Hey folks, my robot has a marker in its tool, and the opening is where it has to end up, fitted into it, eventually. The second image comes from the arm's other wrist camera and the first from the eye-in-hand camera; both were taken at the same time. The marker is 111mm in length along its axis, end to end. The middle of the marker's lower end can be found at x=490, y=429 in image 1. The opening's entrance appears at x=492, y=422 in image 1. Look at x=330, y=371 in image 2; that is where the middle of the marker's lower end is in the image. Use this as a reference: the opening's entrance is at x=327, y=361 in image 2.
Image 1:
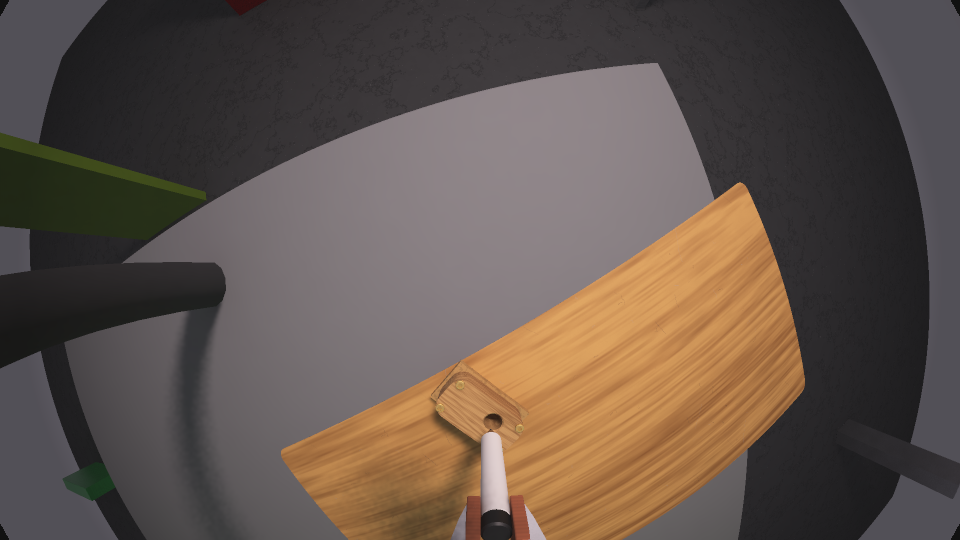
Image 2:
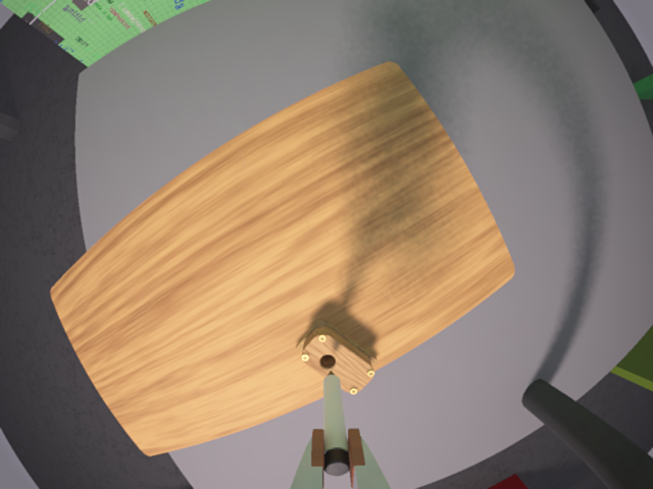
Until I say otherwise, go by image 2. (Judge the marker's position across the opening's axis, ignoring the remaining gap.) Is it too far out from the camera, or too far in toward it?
Too far out from the camera, 2 mm.

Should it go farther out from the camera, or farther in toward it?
Farther in toward the camera, 2 mm.

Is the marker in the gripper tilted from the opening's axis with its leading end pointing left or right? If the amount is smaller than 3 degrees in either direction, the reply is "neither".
neither

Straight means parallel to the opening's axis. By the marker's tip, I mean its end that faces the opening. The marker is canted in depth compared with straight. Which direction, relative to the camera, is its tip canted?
Toward the camera

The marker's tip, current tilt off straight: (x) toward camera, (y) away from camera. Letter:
x
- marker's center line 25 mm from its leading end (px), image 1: x=491, y=445
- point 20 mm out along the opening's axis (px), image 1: x=494, y=434
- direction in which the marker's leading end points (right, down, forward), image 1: [0.01, 0.04, 1.00]
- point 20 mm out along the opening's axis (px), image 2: x=328, y=371
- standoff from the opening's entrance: 15 mm
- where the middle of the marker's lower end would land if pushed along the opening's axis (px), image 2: x=330, y=363
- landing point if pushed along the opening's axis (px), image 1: x=489, y=420
